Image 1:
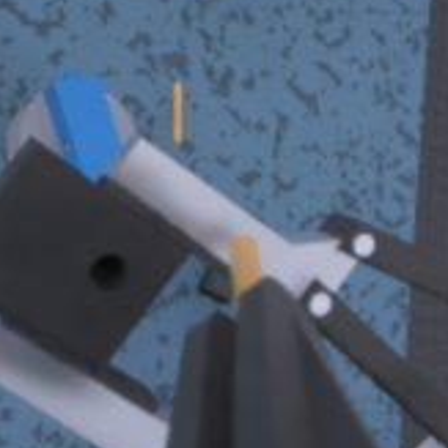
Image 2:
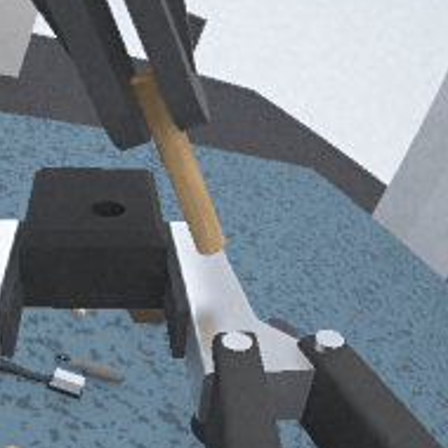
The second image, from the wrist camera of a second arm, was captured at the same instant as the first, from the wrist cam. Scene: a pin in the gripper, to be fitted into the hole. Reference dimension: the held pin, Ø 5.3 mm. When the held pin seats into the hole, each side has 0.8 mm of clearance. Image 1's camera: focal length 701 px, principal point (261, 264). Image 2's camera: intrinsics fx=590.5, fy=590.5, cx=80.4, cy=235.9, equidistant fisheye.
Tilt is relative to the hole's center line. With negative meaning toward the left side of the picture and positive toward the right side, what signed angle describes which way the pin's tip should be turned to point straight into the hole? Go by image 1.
-17°
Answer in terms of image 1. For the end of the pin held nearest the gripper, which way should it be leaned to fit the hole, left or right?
right
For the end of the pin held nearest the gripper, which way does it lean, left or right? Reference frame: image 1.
left
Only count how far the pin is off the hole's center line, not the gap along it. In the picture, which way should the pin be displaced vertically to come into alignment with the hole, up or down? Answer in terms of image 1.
Down
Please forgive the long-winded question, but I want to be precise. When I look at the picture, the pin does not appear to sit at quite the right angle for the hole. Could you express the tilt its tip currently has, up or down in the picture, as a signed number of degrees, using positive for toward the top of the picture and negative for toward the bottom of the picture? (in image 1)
+16°
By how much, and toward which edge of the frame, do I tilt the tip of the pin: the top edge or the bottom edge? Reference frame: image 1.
16° toward the bottom edge
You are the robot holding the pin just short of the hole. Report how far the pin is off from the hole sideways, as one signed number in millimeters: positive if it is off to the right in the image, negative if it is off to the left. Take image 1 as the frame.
+24.6 mm
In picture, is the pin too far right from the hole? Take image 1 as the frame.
Yes
